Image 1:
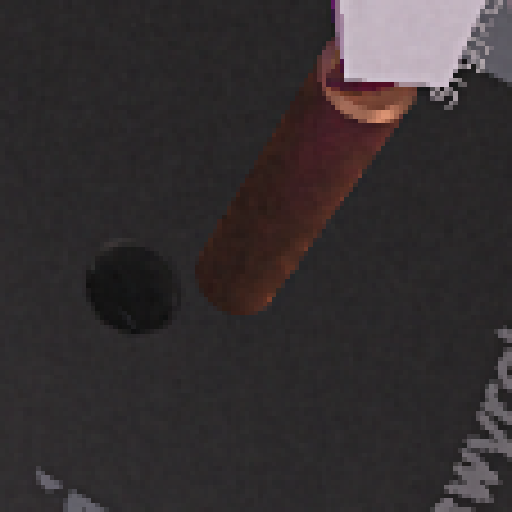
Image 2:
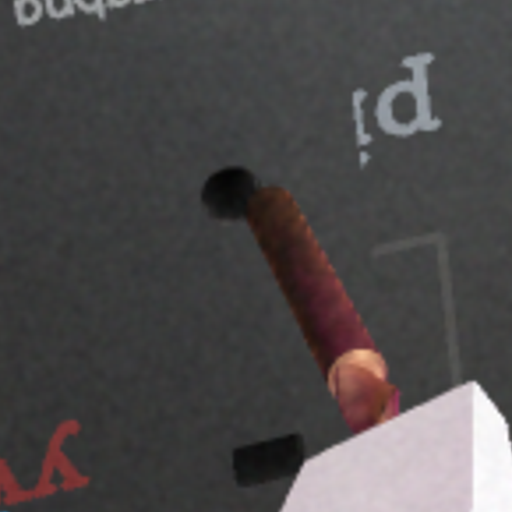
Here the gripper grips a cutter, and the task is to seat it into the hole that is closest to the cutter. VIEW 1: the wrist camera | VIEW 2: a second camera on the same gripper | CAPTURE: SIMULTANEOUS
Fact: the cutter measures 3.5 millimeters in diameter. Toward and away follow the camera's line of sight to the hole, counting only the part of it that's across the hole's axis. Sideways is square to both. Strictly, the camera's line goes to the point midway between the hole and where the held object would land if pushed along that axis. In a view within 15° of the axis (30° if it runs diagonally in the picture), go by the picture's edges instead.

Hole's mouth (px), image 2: (230, 195)
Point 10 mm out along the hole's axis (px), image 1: (169, 220)
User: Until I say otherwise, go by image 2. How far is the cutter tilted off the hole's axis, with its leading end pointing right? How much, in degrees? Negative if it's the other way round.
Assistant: 0.0
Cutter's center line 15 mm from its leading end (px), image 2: (320, 305)
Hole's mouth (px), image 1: (132, 286)
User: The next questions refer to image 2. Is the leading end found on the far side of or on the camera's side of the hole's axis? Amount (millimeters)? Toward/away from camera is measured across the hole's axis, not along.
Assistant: 3.1 mm to the camera's side
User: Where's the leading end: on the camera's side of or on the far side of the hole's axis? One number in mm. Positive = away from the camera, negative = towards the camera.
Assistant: -3.1
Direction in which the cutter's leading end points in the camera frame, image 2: [-0.28, -0.29, 0.91]
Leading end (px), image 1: (234, 277)
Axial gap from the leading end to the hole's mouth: 10.5 mm
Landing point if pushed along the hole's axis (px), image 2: (238, 149)
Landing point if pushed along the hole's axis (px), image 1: (190, 344)
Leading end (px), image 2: (269, 207)
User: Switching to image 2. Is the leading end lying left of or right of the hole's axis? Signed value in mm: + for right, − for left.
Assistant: 2.0
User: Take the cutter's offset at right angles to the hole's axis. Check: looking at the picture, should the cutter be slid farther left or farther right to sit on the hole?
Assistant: Farther left
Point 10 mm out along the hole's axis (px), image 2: (259, 253)
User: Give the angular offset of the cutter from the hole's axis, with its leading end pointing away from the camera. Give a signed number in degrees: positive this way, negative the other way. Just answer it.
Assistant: 0.0
